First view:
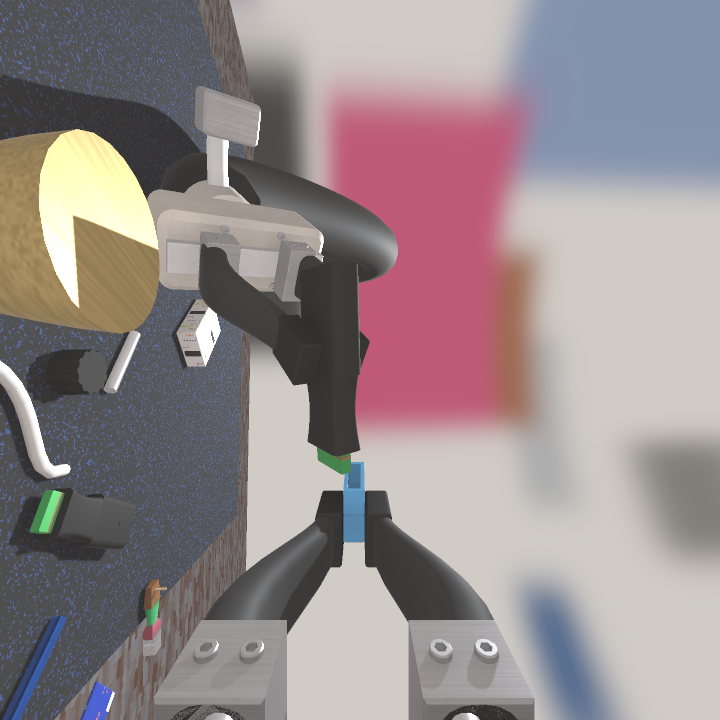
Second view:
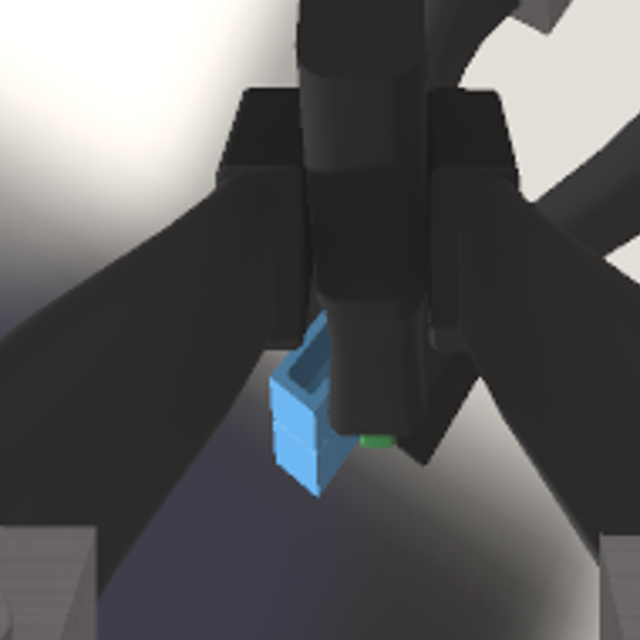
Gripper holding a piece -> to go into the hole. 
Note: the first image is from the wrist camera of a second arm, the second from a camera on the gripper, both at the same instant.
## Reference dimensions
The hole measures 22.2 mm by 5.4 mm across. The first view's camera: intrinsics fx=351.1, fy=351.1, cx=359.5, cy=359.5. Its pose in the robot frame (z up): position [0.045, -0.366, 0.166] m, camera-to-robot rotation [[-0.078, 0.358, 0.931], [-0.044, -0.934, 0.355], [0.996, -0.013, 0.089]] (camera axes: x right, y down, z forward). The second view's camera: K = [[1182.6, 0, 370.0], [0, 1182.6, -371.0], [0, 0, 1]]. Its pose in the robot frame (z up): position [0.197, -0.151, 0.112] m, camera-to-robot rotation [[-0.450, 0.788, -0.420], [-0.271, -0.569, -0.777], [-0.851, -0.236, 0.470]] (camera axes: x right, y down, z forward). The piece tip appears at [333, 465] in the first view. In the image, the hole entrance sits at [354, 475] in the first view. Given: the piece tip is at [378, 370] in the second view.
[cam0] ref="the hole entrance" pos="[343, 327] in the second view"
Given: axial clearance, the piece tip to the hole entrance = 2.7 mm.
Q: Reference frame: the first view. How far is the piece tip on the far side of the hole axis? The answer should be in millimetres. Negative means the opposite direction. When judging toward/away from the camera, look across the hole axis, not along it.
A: +4

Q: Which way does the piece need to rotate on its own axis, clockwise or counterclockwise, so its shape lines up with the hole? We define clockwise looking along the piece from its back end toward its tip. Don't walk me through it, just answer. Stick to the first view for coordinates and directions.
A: Clockwise

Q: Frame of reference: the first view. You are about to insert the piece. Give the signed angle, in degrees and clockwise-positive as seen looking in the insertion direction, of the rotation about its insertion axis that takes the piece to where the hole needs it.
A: +36°

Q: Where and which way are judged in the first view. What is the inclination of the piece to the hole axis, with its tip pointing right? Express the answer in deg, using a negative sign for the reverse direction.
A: +1

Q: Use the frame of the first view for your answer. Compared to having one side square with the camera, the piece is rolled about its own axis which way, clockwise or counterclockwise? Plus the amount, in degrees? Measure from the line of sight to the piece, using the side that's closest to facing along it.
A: Counterclockwise, 31°

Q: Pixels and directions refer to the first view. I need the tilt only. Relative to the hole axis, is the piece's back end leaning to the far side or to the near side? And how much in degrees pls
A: Far side, 4°

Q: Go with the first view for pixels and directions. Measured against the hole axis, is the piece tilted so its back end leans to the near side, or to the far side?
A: Far side

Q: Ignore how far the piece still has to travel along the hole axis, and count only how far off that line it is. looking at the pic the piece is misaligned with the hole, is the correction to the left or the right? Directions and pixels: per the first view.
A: to the right

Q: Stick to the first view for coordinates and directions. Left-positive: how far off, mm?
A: 9 mm
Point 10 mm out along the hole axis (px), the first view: [354, 453]
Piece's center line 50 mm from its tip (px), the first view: [329, 355]
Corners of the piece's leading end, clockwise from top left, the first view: [317, 460], [326, 458], [350, 472], [341, 474]
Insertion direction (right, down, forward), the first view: [0.00, 0.99, 0.16]
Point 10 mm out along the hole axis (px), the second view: [342, 287]
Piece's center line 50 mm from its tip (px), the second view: [370, 164]
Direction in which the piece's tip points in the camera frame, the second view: [0.02, 0.86, 0.52]
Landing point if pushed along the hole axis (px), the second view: [379, 381]
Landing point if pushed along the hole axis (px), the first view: [333, 471]

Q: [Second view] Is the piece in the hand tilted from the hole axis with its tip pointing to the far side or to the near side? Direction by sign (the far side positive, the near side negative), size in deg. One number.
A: +4
